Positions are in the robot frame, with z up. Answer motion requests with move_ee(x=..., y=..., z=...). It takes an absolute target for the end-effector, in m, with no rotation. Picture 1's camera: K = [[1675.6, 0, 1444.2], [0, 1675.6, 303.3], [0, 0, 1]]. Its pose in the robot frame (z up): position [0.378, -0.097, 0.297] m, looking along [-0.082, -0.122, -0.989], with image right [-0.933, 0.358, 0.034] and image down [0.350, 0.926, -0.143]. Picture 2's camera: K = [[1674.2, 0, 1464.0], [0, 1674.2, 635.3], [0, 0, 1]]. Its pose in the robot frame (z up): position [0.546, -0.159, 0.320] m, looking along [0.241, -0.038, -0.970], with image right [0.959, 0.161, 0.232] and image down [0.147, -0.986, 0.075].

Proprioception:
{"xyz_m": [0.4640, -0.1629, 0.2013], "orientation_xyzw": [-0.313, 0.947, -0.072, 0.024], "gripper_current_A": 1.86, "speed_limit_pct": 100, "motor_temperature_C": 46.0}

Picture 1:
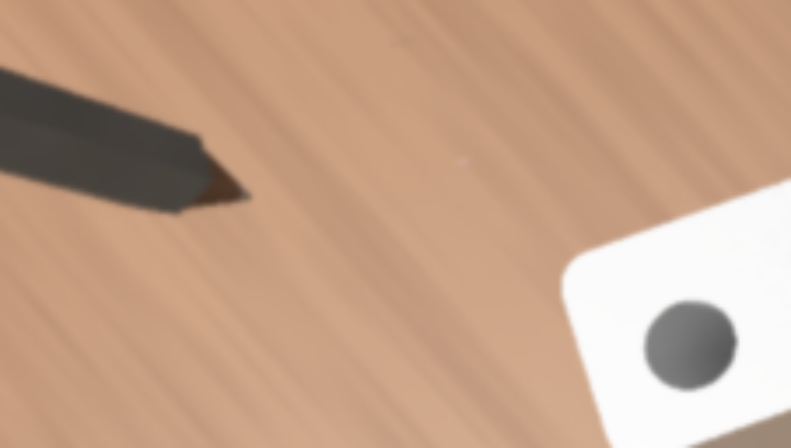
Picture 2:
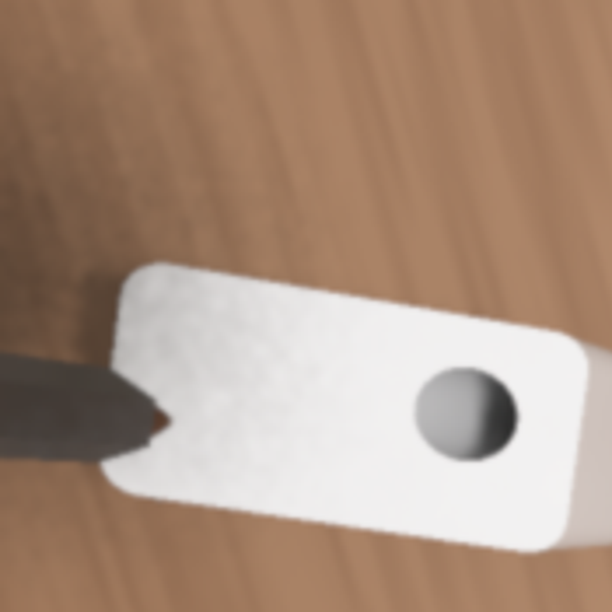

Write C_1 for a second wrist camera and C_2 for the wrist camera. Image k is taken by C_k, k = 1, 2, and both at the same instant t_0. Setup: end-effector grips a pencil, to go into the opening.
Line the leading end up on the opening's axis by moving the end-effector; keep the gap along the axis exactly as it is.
move_ee(x=0.4606, y=-0.1581, z=0.2013)
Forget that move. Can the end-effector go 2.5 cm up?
move_ee(x=0.4640, y=-0.1629, z=0.2263)
